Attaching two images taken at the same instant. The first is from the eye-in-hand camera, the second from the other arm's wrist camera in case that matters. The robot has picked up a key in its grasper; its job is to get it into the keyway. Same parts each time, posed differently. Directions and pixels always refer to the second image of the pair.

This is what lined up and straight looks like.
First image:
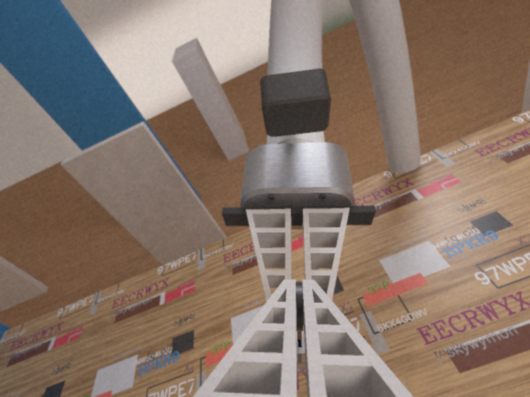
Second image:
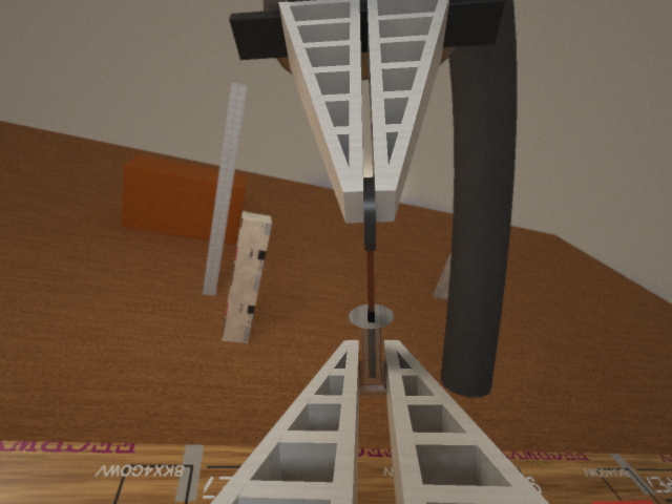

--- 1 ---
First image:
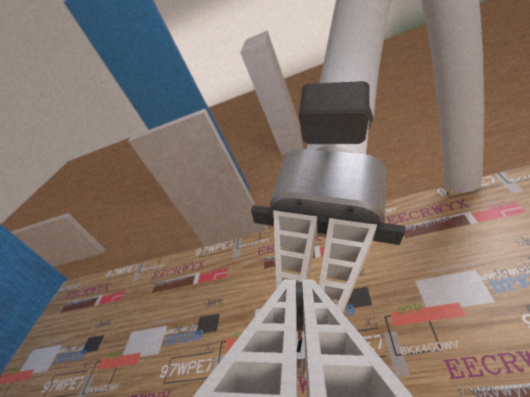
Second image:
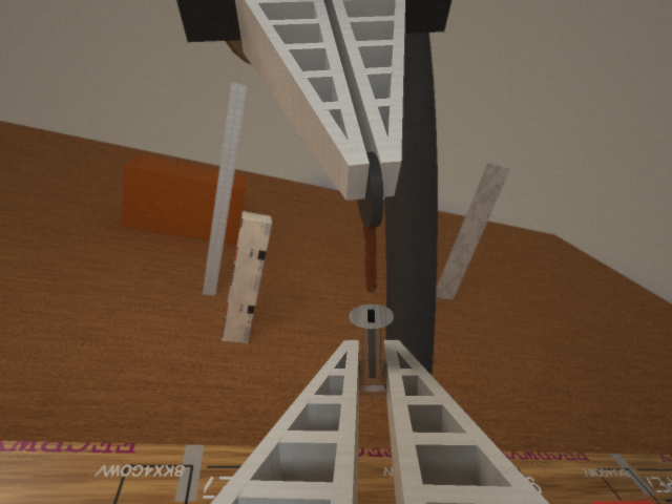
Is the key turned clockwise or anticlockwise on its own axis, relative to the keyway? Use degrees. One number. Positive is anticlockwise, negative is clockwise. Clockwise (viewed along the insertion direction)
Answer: +12
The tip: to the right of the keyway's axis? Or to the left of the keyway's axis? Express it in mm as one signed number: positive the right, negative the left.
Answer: 0.0
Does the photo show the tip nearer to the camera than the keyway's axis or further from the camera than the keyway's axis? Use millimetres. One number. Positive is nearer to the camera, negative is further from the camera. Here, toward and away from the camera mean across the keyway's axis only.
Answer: 0.0
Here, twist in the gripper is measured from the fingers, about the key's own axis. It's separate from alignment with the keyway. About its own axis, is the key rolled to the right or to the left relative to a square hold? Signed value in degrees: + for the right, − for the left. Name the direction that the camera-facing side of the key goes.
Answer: 0
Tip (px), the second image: (370, 290)

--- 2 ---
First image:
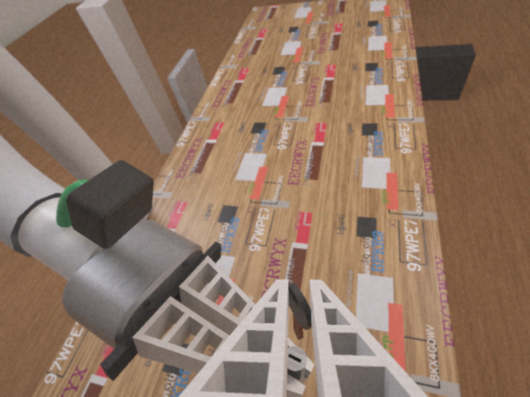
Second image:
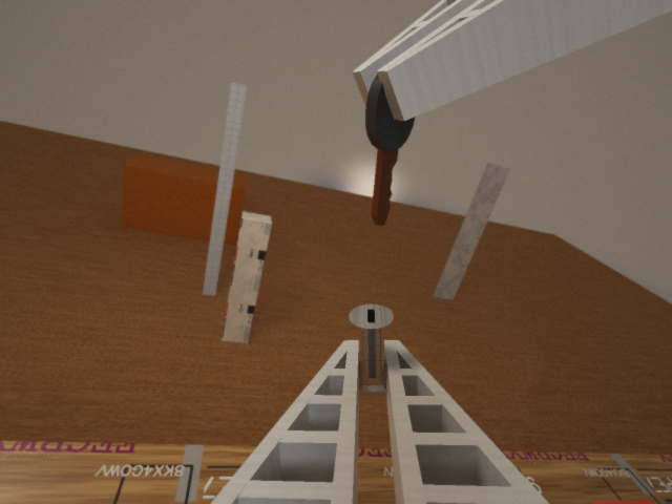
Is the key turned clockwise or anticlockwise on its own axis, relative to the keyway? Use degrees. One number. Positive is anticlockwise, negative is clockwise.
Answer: -35
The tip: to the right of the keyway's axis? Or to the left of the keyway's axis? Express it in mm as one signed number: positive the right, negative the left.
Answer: +2.8
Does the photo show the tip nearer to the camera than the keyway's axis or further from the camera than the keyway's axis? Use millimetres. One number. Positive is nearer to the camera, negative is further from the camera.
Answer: -2.8
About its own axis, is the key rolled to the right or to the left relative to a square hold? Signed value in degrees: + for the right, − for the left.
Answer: +30
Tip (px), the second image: (380, 224)
